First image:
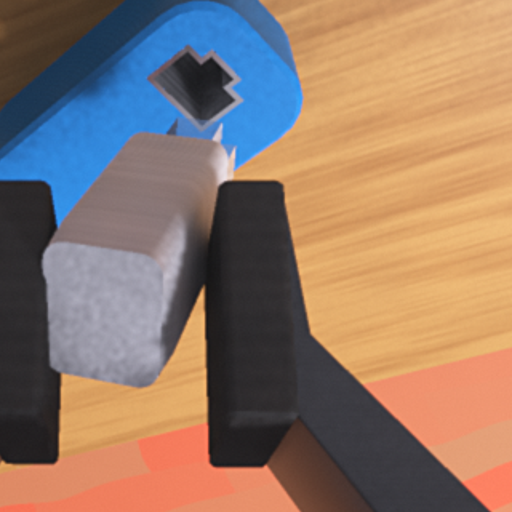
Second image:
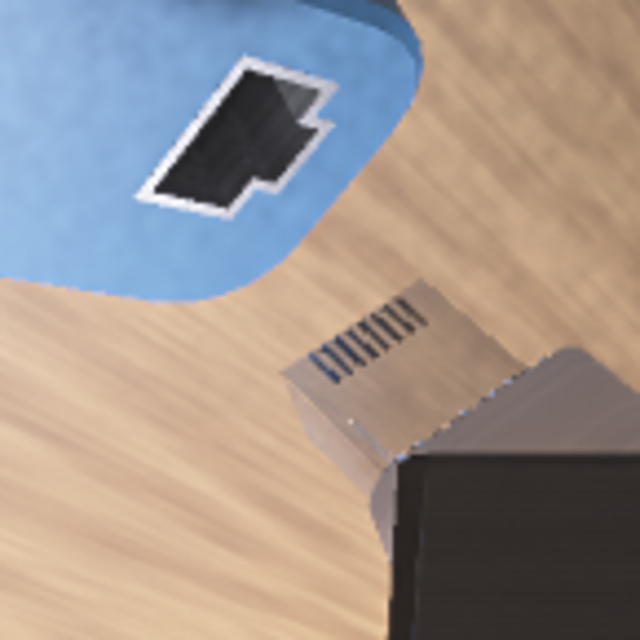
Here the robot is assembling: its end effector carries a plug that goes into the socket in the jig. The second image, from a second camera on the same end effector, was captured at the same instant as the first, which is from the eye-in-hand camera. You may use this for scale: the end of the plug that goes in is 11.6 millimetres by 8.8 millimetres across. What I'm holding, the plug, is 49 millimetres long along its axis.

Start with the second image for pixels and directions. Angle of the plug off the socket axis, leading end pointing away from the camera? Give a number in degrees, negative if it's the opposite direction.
13.9
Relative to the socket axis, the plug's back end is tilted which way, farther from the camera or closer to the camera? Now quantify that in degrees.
13.9 degrees closer
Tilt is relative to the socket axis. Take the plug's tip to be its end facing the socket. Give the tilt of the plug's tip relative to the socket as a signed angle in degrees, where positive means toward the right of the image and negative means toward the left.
-14.3°
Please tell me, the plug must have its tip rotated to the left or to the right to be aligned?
To the right.
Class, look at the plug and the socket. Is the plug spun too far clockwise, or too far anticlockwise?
clockwise
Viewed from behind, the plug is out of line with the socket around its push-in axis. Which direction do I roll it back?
Counterclockwise
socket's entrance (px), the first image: (195, 89)
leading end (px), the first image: (197, 156)
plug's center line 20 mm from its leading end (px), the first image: (166, 208)
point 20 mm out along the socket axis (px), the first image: (201, 156)
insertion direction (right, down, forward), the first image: [0.05, -0.62, 0.78]
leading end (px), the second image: (362, 357)
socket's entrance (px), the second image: (236, 141)
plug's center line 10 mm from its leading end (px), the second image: (446, 434)
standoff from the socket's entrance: 20.9 mm
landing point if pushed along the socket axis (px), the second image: (243, 132)
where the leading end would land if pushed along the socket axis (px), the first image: (191, 85)
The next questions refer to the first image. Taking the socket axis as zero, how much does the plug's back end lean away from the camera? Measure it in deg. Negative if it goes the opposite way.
-14.6
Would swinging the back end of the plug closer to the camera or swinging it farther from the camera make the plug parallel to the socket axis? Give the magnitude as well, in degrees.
14.6 degrees farther
